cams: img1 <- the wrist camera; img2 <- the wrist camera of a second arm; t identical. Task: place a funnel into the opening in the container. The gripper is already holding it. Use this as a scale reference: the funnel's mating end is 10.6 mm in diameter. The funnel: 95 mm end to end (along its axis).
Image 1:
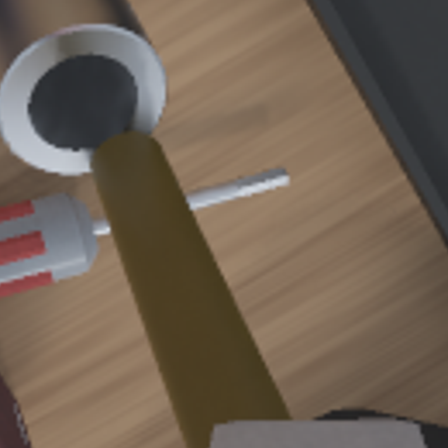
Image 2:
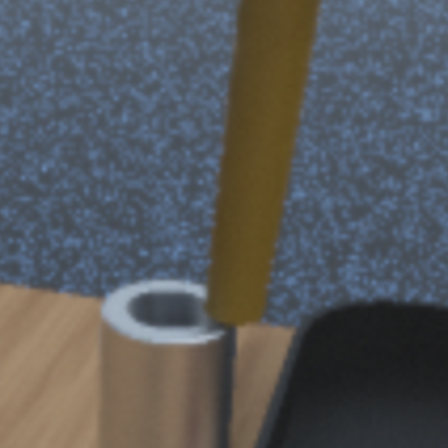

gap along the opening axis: 1.1 mm
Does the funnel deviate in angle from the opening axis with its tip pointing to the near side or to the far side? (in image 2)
far side
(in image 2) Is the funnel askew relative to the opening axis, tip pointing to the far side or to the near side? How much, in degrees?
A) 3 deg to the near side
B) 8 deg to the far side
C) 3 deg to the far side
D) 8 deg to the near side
C
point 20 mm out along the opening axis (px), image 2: [175, 178]
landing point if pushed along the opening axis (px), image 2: [233, 317]
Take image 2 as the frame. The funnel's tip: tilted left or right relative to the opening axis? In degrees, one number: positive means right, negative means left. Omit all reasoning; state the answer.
-4
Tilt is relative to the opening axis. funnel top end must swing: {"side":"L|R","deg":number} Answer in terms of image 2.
{"side":"L","deg":4}
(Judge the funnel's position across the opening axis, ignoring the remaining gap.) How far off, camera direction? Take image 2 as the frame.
1.4 mm too close to the camera.
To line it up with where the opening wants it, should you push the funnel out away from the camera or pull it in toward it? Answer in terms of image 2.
Push out
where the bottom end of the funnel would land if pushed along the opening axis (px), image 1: [124, 155]
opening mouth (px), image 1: [83, 103]
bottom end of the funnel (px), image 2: [233, 310]
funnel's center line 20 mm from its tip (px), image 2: [252, 182]
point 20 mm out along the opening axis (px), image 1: [130, 209]
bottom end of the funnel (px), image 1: [126, 161]
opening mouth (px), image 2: [169, 309]
